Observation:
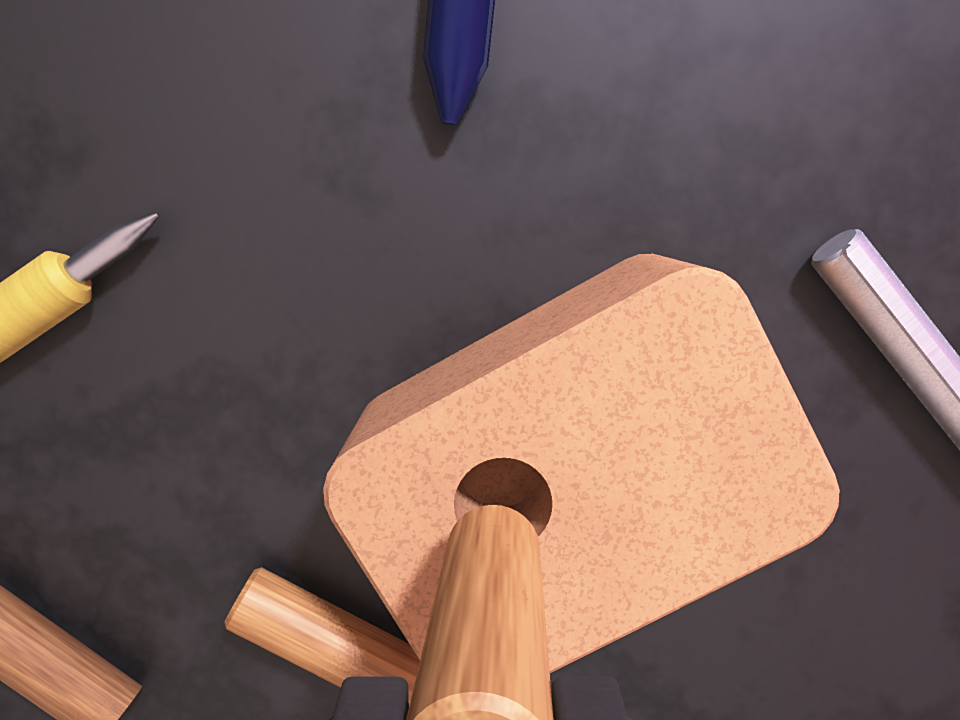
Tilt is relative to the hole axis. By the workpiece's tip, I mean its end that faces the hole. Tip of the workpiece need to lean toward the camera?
Yes
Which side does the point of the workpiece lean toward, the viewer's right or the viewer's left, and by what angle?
The viewer's right, 2°
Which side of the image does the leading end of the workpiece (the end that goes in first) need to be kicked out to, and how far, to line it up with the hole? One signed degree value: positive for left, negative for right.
2°
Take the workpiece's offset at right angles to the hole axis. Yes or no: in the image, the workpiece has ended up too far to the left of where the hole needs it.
Yes
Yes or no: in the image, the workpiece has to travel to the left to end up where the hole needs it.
No
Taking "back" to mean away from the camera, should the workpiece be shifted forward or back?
forward
